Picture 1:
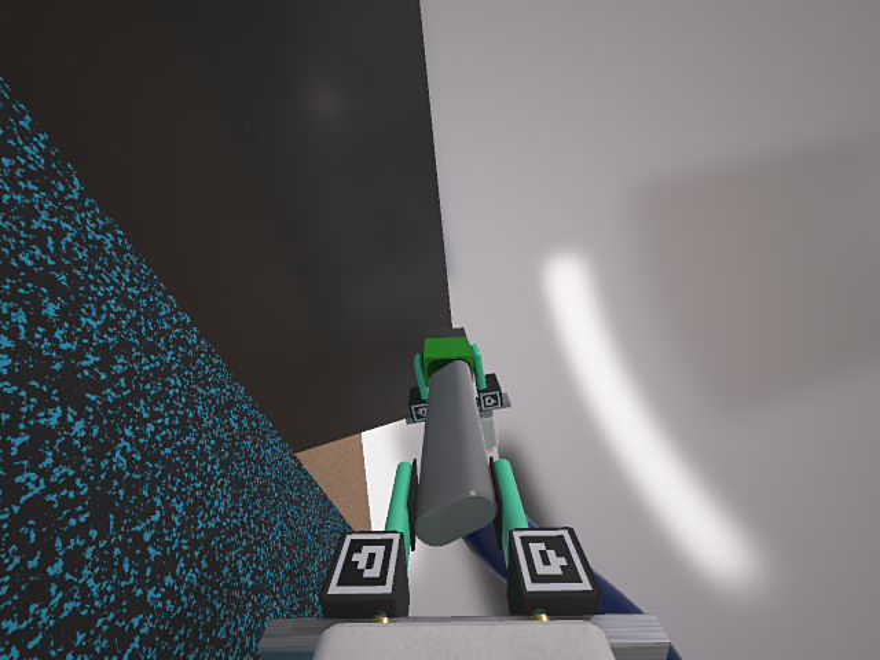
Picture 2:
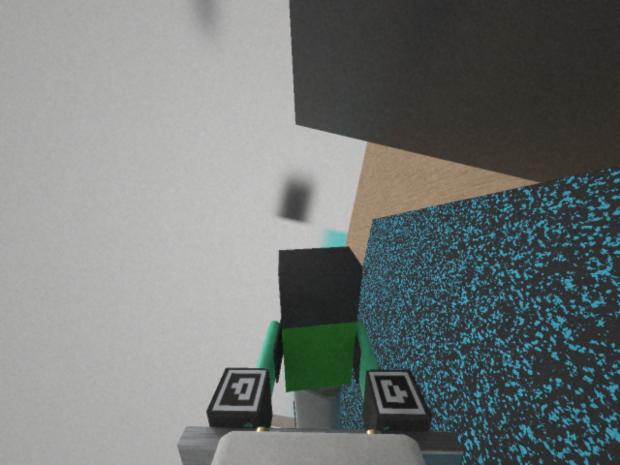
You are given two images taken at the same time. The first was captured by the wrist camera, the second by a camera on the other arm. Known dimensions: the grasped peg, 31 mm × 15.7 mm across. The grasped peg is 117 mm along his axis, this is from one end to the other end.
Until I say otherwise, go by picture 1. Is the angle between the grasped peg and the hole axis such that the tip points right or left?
right
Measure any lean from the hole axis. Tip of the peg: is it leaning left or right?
Right.
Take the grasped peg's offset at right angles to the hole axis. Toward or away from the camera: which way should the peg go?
Toward the camera
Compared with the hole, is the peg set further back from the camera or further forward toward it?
Further back
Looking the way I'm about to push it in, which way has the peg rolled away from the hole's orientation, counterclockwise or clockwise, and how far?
Counterclockwise, 31°.
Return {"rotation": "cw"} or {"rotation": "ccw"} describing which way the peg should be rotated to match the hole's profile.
{"rotation": "cw"}
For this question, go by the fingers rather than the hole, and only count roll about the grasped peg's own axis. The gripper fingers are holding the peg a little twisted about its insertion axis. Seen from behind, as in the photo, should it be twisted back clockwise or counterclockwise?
Clockwise
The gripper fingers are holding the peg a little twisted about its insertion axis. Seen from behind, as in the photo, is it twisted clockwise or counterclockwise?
Counterclockwise
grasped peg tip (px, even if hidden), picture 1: (449, 375)
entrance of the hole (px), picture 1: (448, 370)
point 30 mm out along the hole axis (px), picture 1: (451, 389)
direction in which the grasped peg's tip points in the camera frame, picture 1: [0.01, -0.28, 0.96]
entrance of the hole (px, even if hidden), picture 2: (316, 369)
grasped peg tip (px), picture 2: (316, 379)
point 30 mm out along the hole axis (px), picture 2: (315, 401)
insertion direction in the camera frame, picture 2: [0.00, -0.93, -0.37]
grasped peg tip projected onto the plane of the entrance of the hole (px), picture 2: (316, 371)
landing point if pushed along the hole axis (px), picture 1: (448, 371)
